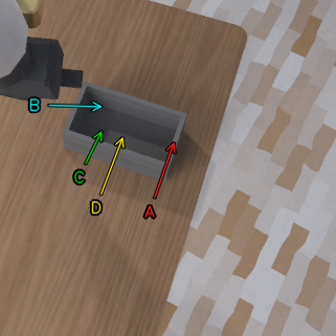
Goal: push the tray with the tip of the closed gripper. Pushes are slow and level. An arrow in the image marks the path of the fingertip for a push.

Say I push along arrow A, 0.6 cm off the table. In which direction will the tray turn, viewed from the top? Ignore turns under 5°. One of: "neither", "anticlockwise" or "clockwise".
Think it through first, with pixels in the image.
The push goes from [154, 197] to [173, 143].
In the image, it goes mostly up.
The center of mass is at [124, 132].
The push's line passes right of the center of mass.
Pushing up, right of the center of mass, turns it counterclockwise.
Answer: anticlockwise
